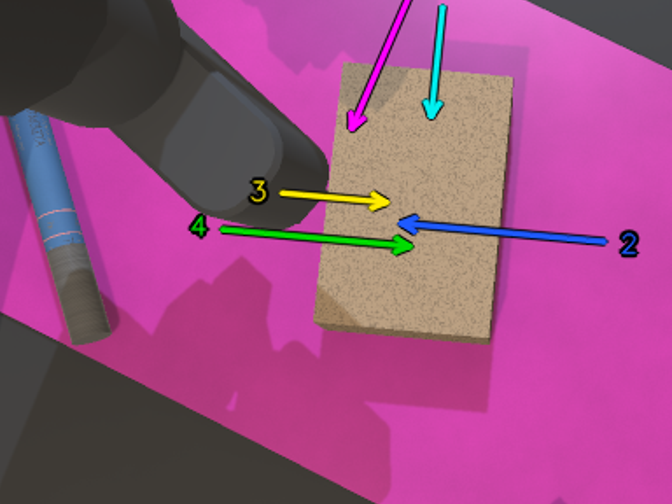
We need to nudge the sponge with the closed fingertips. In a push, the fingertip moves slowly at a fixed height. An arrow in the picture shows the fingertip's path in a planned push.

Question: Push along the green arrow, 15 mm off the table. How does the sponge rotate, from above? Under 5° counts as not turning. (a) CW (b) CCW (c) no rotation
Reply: b

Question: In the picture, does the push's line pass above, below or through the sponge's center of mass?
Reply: Below it

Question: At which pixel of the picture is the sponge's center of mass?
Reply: (417, 205)

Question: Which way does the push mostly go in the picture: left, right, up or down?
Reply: right
